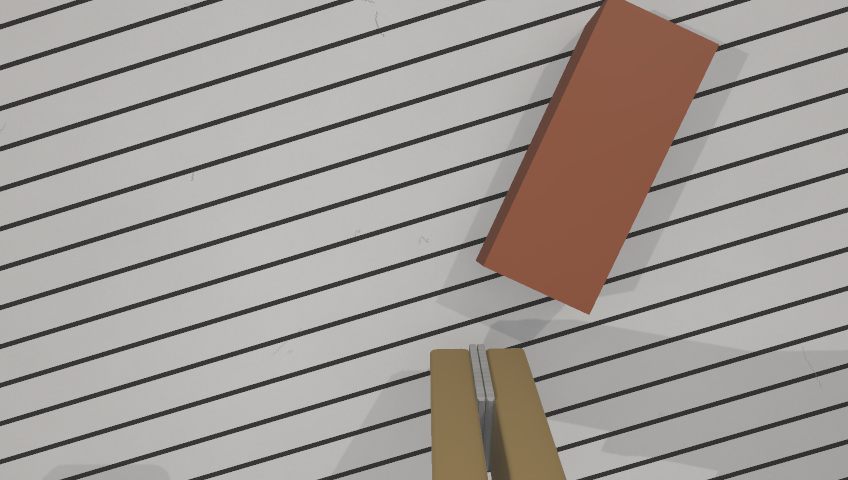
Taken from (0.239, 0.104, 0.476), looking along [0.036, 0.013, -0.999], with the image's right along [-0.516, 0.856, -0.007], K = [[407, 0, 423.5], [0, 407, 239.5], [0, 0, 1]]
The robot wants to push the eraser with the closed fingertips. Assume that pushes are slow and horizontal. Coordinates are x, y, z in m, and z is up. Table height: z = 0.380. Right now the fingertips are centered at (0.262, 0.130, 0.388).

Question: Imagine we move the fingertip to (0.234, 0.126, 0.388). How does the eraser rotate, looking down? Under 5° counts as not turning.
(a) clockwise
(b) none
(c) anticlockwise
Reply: b

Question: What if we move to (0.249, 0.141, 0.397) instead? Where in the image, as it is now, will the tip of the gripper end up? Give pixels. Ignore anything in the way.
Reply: (561, 367)
